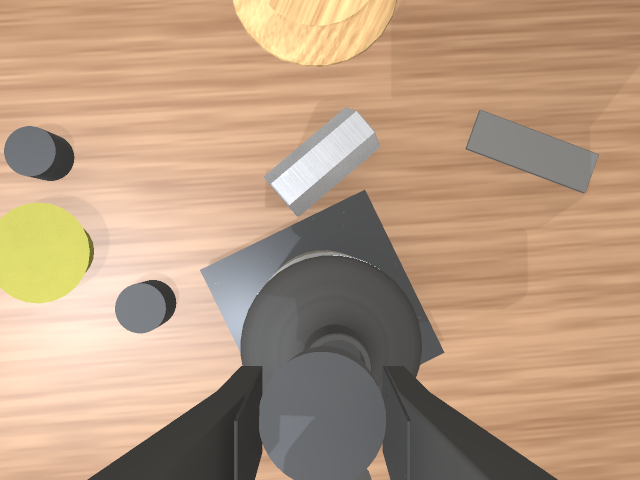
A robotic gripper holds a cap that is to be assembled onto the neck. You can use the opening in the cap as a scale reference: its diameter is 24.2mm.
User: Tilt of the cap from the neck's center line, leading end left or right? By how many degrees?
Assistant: Right, 2.9°

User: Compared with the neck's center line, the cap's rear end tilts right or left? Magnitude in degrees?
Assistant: Left, 2.9°

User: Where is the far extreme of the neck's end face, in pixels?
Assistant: (343, 401)

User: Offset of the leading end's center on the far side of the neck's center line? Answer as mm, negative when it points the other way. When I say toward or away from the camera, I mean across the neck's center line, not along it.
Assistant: 0

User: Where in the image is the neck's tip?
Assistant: (337, 368)

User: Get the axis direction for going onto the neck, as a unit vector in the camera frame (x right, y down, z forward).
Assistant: [-0.04, 0.01, 1.00]

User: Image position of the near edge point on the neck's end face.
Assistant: (331, 335)

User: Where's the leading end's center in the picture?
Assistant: (325, 400)

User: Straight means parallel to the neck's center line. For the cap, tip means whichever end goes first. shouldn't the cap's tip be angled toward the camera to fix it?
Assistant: yes

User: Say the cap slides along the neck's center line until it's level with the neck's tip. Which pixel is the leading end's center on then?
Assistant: (322, 372)

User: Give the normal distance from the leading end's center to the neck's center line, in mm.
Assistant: 5 mm
